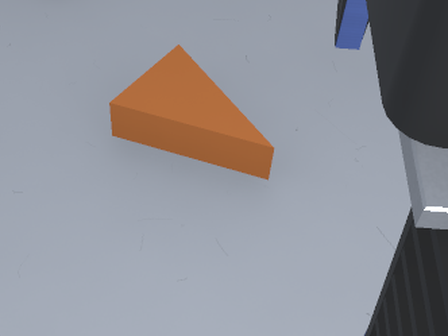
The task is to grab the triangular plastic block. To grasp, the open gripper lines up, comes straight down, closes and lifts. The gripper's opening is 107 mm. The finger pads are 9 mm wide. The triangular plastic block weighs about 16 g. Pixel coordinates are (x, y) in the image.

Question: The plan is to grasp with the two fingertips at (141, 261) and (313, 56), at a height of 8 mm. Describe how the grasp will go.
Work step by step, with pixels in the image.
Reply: Way in: clear.
The fingers overlap it by 9 mm from their tips.
Width at the pads: 11 mm
Once gripped, the pads press on it about 20° from head-on.
Weight: about 16 g
Center of mass: (185, 112), 23 mm horizontally from the middle of where it's gripped
The pads can hold that.
Answer: It's held firmly, and lifts cleanly.
